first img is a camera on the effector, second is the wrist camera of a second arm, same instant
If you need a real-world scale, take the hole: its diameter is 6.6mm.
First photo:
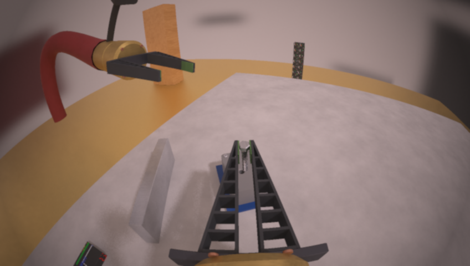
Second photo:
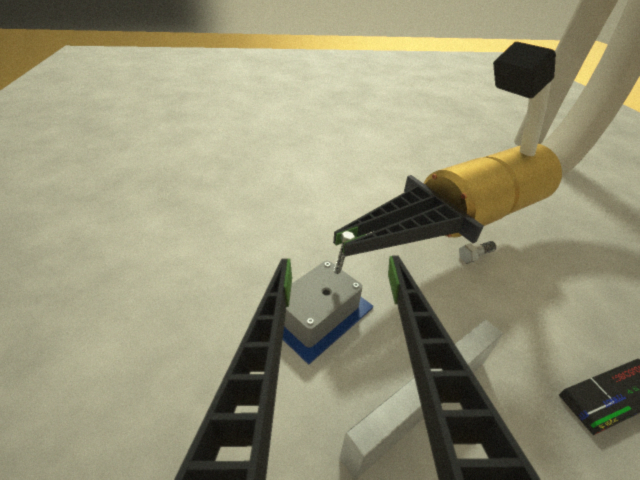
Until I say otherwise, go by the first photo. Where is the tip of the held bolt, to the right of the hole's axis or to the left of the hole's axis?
Right
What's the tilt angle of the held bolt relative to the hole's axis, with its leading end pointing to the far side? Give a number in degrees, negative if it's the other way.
+9
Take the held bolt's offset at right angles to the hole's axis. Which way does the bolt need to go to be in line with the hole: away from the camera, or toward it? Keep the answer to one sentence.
It needs to go away from the camera.
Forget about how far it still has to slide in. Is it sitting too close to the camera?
Yes
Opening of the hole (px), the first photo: (241, 171)
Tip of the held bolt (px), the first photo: (245, 169)
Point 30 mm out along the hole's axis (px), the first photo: (241, 151)
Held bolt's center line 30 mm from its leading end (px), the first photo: (244, 151)
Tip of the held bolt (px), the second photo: (336, 272)
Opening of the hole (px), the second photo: (326, 291)
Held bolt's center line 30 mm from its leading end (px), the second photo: (345, 244)
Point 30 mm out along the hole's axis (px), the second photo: (328, 266)
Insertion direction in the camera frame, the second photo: [-0.05, 0.75, 0.66]
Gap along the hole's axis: 14.6 mm
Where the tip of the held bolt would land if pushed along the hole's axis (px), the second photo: (335, 283)
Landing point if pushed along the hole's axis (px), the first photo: (245, 178)
